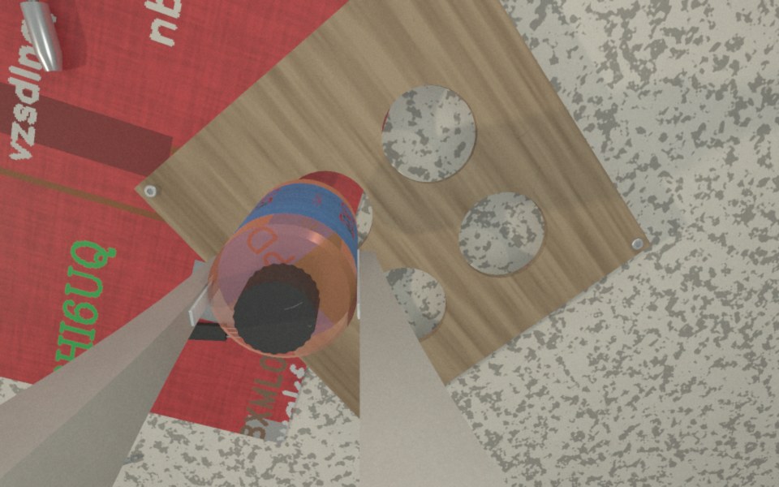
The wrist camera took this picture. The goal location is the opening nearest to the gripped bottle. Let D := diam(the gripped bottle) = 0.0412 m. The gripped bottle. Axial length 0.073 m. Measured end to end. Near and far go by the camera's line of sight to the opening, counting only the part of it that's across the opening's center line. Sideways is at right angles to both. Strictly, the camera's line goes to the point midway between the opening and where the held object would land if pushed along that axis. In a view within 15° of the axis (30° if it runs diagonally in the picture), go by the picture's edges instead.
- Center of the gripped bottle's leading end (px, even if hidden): (306, 228)
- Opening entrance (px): (326, 216)
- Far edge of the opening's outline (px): (309, 256)
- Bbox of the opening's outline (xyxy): [280, 170, 372, 260]
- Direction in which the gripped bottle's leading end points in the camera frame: [-0.06, -0.34, 0.94]
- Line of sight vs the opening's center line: 15°
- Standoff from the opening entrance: 29.3 mm
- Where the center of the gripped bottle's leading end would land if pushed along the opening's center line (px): (314, 211)
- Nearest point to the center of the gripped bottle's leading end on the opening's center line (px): (320, 235)
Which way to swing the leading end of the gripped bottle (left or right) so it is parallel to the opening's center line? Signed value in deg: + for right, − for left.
2
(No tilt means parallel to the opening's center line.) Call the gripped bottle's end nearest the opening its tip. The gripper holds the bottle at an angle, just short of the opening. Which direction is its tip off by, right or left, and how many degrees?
Left, 2 degrees
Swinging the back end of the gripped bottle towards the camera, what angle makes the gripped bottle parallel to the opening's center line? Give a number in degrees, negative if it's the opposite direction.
1
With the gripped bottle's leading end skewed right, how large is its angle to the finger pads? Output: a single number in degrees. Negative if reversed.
0
